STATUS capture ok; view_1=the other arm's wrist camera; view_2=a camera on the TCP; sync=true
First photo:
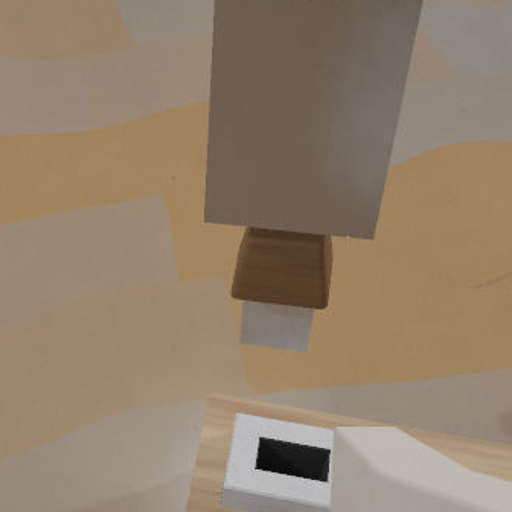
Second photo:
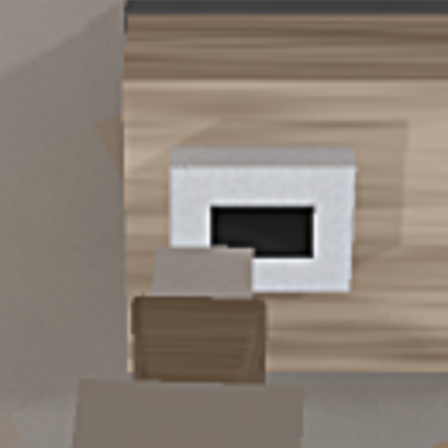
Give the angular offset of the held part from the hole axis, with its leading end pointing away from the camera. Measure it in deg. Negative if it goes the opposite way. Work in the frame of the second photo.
-6
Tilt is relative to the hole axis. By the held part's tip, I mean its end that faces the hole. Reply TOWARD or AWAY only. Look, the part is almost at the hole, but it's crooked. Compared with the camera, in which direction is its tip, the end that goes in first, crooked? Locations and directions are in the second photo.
TOWARD
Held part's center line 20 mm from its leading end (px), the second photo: (196, 370)
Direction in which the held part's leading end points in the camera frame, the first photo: [0.07, 0.58, 0.81]
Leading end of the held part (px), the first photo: (274, 335)
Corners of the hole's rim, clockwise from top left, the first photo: (260, 438), (328, 450), (326, 481), (256, 468)
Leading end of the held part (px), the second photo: (205, 265)
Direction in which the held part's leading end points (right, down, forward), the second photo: [0.05, -0.61, 0.79]
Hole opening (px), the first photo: (293, 459)
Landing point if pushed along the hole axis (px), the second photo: (203, 180)
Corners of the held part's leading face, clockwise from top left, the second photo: (159, 245), (251, 247), (250, 285), (159, 283)
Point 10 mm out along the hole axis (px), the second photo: (264, 268)
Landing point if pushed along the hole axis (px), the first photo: (257, 421)
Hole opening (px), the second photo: (262, 231)
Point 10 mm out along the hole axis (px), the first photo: (302, 425)
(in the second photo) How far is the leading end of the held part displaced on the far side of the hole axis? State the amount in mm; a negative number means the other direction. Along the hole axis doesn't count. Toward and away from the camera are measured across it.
-7.4
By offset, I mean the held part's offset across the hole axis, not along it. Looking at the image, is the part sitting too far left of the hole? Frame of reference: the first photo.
Yes
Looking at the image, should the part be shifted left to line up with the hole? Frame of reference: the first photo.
No
